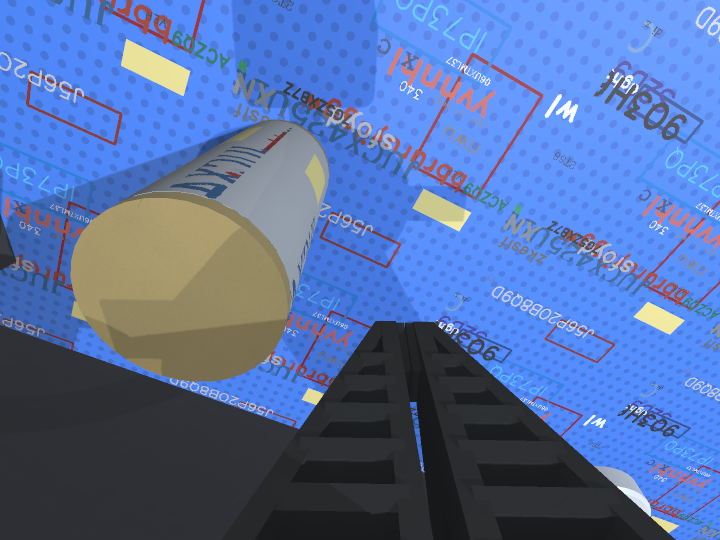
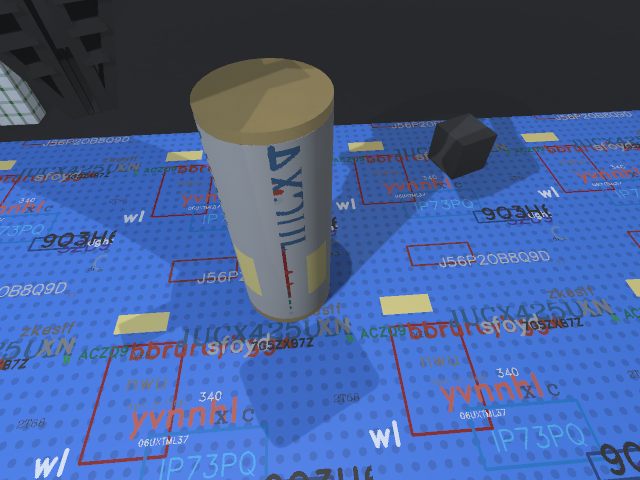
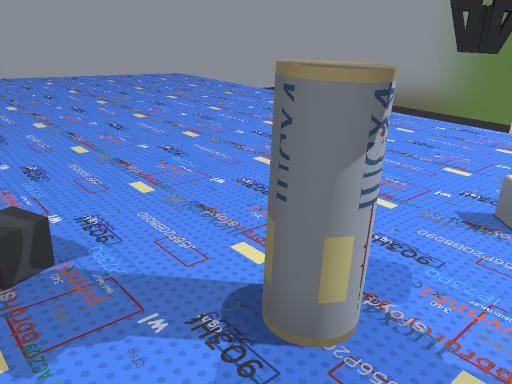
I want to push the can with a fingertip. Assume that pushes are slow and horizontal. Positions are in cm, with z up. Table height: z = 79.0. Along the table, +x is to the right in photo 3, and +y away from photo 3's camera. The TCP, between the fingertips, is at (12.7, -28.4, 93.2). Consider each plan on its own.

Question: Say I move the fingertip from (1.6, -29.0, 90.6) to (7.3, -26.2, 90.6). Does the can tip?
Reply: Yes.

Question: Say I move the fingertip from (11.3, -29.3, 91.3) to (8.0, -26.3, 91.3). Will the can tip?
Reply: Yes.
